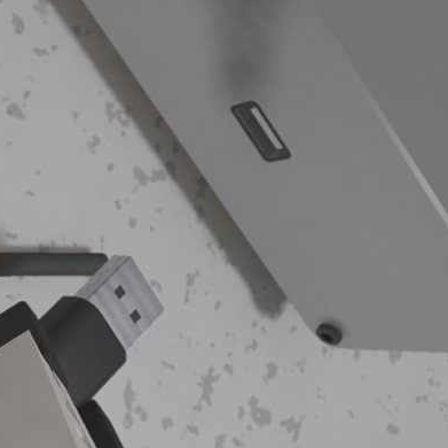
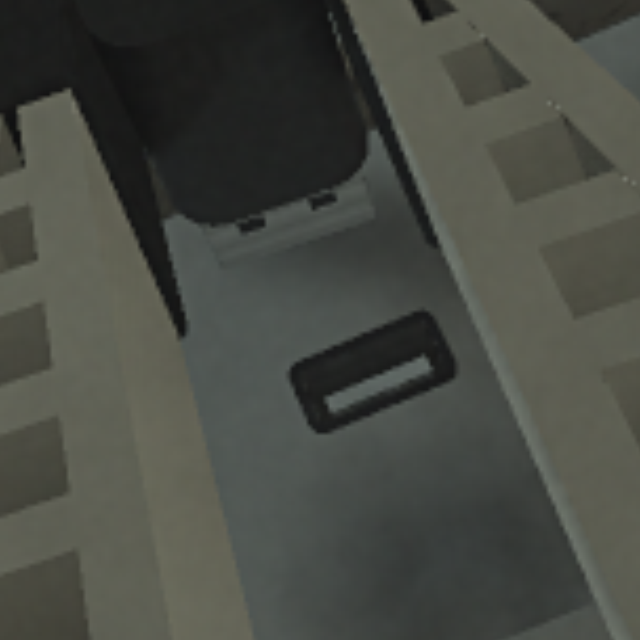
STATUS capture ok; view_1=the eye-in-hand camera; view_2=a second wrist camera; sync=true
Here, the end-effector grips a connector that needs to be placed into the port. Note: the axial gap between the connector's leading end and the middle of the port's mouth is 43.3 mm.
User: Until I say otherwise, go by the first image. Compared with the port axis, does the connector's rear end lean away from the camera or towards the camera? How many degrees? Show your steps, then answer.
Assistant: If it were straight, the connector would be seen about 59° from end-on
It's seen about 62° from end-on
Its rear end leans 62 - 59 = 3° away from the camera, so its tip points towards the camera
So: away, 3°

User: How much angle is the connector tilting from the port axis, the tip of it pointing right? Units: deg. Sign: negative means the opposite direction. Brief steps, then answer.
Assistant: Tip at [139, 281]
20 mm back along its center line: [64, 359]
If it were straight, that would be at [71, 362]
The difference has a component of 7.5 px left
At about 6.36 px/mm, that's 7.5 / 6.36 = 1.2 mm
Its rear end leans asin(1.2 / 20) = 3° that way, so its tip points right
So: 3

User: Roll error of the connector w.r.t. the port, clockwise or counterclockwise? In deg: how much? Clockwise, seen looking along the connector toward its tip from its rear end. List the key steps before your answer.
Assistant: Across its tip, its midline runs from [122, 254] to [156, 308]
Matched to the port, that would run from [120, 254] to [158, 308]
So it's rolled about 4° clockwise
So: clockwise, 4°

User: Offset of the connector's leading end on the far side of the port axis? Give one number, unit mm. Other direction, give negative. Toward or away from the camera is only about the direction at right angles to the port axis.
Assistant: -0.3

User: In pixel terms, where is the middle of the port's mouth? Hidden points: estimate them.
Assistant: [260, 132]

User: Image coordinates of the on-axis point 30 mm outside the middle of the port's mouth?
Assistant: [176, 230]

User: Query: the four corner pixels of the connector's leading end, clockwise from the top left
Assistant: [113, 254], [131, 255], [165, 309], [147, 307]

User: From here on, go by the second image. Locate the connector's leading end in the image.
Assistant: [289, 216]

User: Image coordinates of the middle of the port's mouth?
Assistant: [372, 371]

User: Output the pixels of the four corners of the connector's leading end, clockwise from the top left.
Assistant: [202, 215], [356, 162], [379, 218], [222, 272]

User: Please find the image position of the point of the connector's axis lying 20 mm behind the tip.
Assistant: [239, 94]

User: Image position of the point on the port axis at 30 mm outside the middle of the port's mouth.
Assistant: [320, 263]

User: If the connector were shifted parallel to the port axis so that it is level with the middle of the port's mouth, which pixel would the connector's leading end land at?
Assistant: [370, 381]

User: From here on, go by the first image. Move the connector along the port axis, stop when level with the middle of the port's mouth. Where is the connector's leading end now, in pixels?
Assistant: [264, 133]
